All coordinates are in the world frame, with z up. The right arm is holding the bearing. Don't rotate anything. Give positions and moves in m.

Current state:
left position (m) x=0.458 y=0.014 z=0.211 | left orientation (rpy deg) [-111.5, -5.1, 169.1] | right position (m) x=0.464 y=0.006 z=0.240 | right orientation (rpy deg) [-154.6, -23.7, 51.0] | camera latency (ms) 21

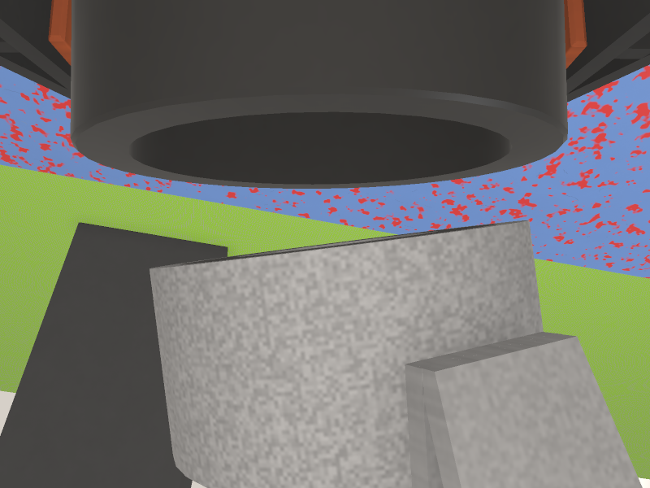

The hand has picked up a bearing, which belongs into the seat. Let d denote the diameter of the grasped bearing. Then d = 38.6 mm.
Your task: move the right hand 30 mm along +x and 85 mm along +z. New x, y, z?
x=0.494 y=0.006 z=0.325
